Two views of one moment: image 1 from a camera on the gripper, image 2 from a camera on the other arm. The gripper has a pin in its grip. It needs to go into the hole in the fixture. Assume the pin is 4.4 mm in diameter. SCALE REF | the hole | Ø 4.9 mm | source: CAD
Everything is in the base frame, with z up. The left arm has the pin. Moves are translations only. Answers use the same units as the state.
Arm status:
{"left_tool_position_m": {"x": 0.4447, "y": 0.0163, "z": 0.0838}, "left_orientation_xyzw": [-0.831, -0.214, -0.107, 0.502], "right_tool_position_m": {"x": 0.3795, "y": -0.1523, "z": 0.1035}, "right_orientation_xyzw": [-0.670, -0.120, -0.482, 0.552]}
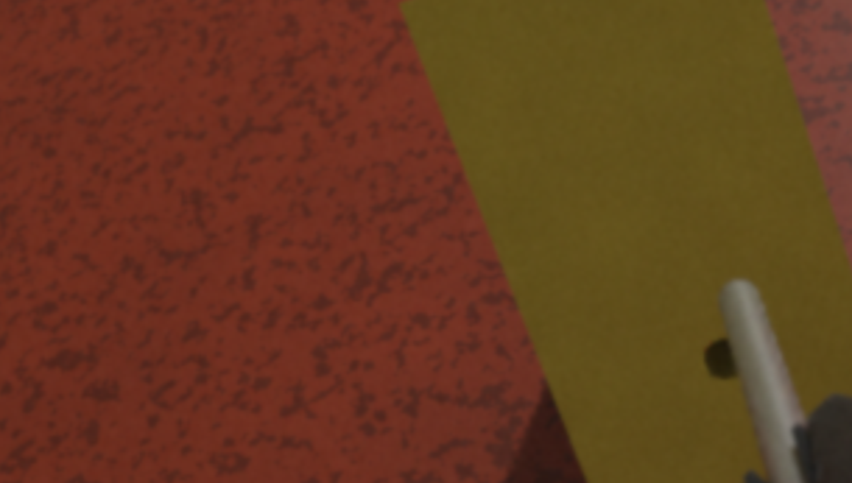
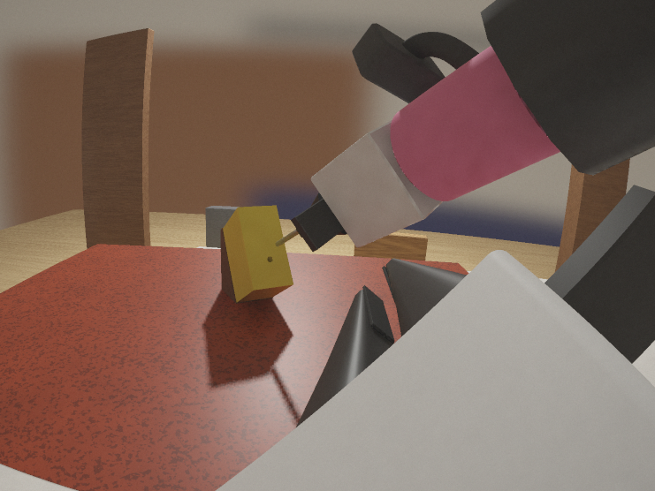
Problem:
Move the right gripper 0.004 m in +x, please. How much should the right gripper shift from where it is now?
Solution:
{"x": 0.0040, "y": 0.0000, "z": 0.0000}
